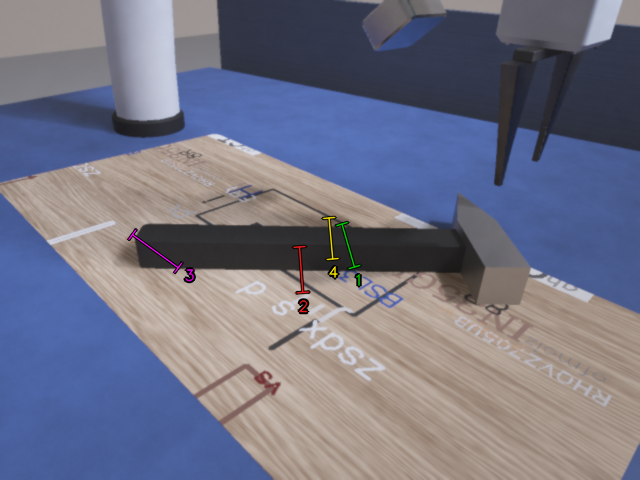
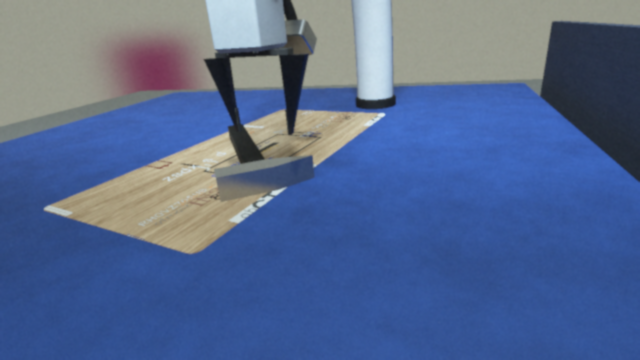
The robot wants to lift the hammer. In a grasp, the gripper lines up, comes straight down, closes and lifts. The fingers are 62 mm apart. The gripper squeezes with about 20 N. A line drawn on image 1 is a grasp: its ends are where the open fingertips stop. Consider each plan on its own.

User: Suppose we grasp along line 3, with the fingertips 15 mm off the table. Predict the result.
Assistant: It slips out as the fingers close.

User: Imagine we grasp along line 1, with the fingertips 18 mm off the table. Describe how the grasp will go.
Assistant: It swings in the fingers, since they grip too far from its center of mass.
